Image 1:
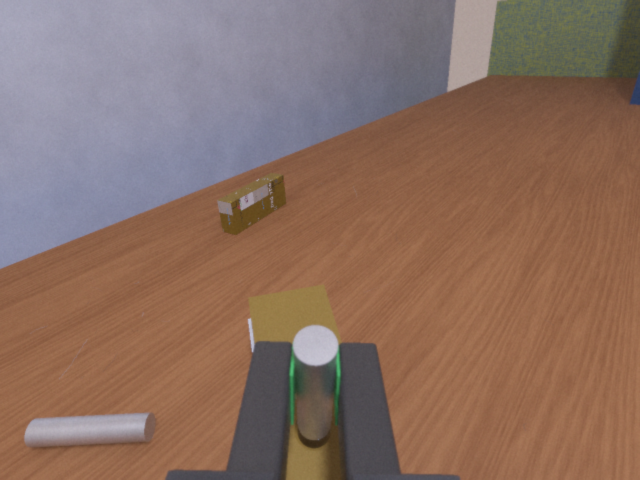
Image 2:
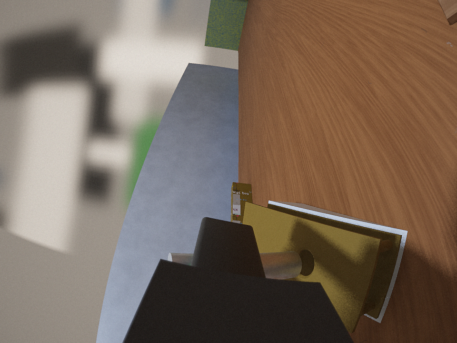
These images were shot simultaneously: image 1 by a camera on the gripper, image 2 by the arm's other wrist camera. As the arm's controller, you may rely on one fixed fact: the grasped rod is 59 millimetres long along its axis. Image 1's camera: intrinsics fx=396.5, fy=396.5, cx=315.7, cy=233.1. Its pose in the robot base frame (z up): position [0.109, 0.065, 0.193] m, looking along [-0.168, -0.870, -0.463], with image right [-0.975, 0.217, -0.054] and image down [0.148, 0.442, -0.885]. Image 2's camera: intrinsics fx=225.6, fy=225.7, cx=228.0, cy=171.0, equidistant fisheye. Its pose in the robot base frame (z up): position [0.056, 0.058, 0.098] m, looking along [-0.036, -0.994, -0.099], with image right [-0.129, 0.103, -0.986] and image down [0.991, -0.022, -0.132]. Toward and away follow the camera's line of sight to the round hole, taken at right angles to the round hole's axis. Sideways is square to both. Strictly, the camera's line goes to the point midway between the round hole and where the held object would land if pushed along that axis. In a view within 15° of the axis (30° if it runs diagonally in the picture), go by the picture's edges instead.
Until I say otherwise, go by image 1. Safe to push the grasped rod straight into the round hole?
Yes. It's lined up and straight, so slide it straight in.
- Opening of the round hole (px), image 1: [314, 429]
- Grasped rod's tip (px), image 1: [314, 422]
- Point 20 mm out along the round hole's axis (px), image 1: [314, 409]
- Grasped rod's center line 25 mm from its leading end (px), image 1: [314, 395]
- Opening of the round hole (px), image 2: [303, 263]
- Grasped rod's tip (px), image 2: [292, 264]
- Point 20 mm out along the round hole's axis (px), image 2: [271, 266]
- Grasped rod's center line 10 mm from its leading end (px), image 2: [276, 266]
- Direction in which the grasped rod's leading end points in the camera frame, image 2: [0.92, 0.13, 0.38]
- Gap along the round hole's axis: 7.2 mm
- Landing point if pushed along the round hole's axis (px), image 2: [303, 262]
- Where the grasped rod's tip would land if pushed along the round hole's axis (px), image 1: [314, 429]
